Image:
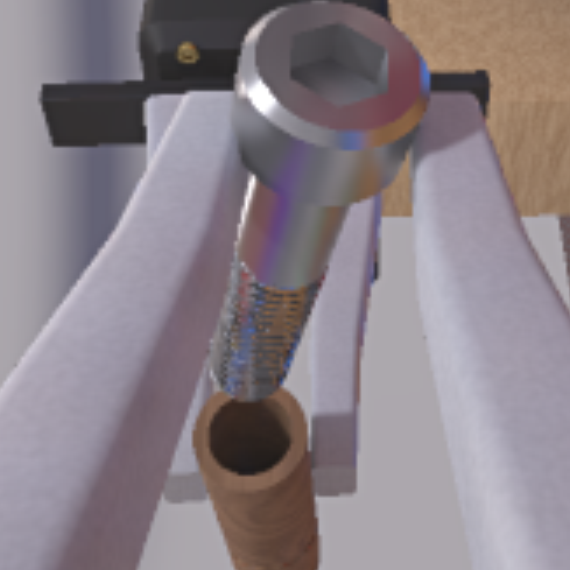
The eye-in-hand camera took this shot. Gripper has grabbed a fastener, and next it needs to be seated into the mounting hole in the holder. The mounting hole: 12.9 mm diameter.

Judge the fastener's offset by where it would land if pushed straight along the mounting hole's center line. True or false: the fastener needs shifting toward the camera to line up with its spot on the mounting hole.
True
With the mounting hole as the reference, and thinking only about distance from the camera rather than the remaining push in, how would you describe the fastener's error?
Further from the camera than the target
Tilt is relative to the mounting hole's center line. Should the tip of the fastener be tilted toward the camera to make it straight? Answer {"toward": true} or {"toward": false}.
{"toward": true}
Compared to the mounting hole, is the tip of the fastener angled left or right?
Left.
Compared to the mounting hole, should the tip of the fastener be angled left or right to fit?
Right.
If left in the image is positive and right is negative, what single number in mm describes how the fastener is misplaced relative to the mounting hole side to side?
-1.8 mm
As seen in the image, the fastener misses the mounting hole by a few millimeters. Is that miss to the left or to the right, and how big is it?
To the right, 1.8 mm
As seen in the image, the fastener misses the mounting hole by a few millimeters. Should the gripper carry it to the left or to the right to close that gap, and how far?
To the left, 1.8 mm
